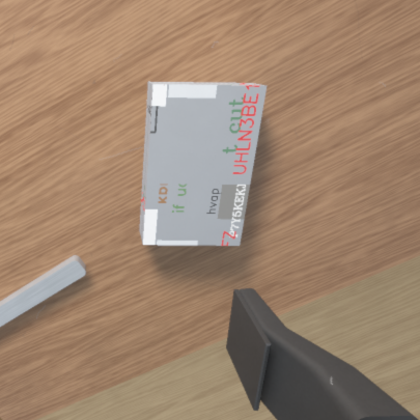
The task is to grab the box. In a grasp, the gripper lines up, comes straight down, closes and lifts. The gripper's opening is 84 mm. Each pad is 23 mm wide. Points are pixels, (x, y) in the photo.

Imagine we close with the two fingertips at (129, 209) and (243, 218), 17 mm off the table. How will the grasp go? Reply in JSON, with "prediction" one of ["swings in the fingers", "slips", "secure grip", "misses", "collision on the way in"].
{"prediction": "secure grip"}
